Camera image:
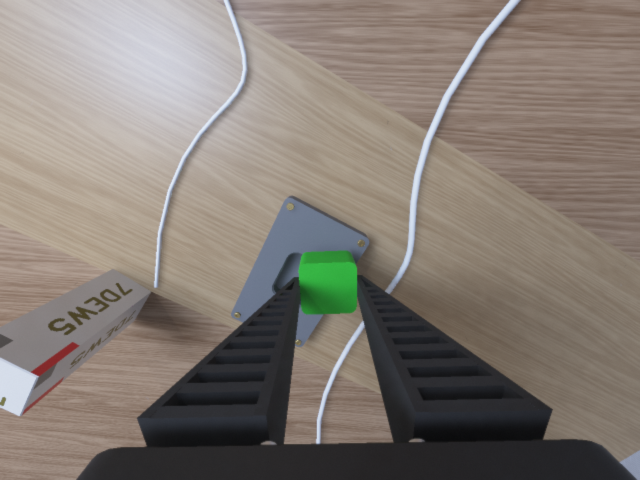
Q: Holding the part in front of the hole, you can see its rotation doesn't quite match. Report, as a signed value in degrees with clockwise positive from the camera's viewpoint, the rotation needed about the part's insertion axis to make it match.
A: +30 degrees

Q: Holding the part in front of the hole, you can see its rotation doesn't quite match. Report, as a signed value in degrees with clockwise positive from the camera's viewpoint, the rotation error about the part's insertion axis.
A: -30 degrees

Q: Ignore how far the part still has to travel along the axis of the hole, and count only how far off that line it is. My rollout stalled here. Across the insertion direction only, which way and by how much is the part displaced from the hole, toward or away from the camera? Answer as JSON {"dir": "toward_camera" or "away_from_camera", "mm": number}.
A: {"dir": "toward_camera", "mm": 13.4}

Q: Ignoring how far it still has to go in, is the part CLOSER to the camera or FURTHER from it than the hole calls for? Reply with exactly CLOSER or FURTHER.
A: CLOSER

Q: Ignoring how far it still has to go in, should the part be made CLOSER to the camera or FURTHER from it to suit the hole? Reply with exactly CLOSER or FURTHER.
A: FURTHER

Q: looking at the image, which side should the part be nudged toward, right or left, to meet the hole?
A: left

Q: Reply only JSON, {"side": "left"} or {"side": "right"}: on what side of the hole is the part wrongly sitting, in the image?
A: {"side": "right"}

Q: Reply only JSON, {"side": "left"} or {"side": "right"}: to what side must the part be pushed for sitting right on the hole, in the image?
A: {"side": "left"}
